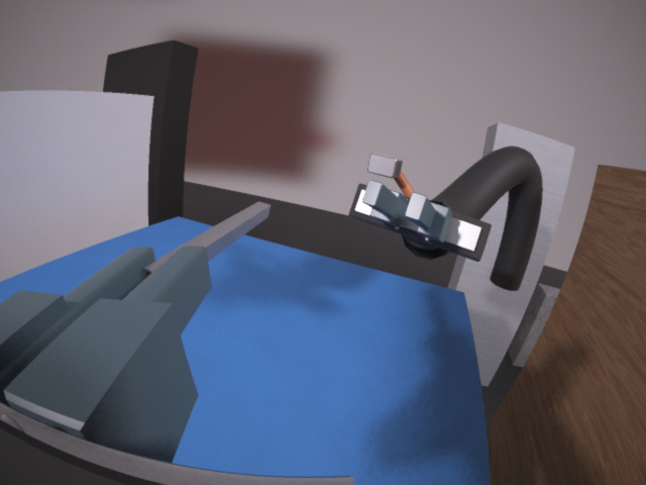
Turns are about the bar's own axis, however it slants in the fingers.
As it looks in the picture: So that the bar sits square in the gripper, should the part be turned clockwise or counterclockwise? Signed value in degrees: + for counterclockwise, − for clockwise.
15.1
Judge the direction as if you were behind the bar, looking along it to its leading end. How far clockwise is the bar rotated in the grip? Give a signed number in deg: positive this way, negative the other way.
15.1
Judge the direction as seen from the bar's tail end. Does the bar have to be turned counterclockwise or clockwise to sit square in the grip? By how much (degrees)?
Counterclockwise, 15.1°
